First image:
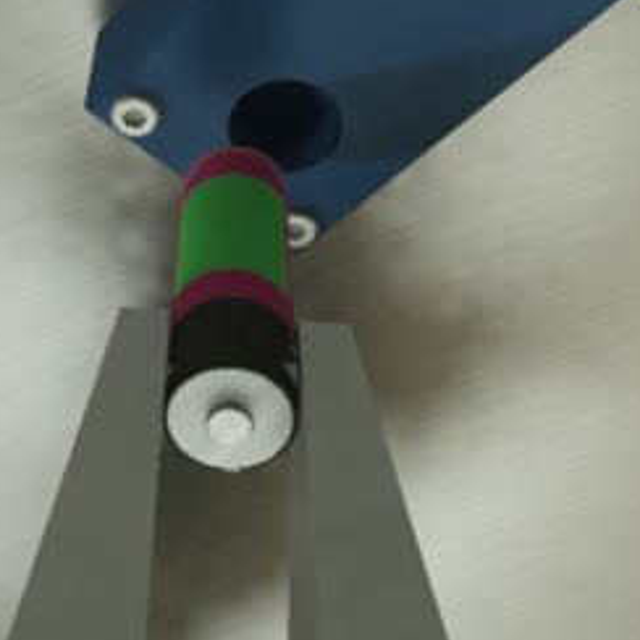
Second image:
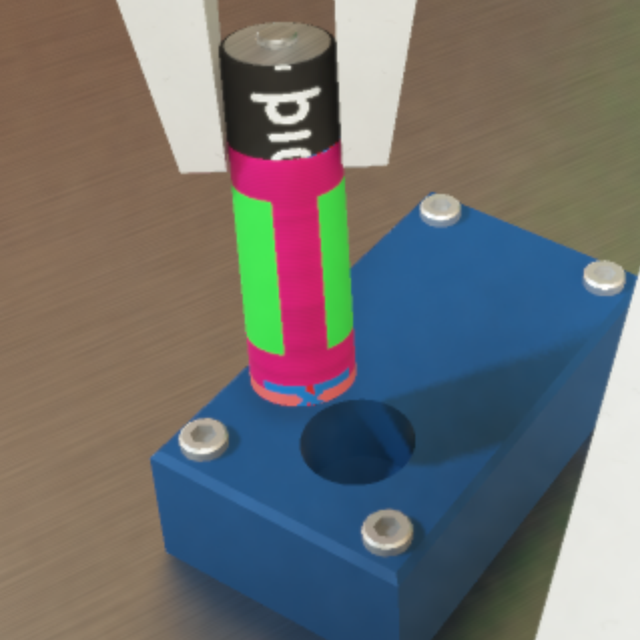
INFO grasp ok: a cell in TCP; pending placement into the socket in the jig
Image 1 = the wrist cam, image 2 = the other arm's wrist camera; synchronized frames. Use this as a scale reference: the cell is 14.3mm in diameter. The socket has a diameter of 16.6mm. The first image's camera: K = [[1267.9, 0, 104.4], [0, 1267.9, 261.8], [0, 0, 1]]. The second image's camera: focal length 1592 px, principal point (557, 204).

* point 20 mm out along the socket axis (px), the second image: (353, 341)
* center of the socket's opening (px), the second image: (357, 441)
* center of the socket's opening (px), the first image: (284, 127)
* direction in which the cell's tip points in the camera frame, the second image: [-0.01, 0.87, 0.49]
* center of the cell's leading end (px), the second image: (303, 377)
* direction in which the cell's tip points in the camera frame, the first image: [0.10, -0.52, 0.85]
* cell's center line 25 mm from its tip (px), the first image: (232, 290)
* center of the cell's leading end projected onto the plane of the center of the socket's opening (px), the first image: (236, 129)
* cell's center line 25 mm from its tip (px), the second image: (291, 219)
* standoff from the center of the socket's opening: 15 mm
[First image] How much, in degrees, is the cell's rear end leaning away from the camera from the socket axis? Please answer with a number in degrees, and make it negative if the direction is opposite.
-10
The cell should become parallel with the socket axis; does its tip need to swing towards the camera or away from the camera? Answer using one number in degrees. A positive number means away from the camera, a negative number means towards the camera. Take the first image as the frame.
-10
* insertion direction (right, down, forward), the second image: [-0.05, 0.77, 0.63]
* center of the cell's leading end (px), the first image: (234, 191)
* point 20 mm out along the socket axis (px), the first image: (287, 215)
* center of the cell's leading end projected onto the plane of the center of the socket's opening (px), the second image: (309, 449)
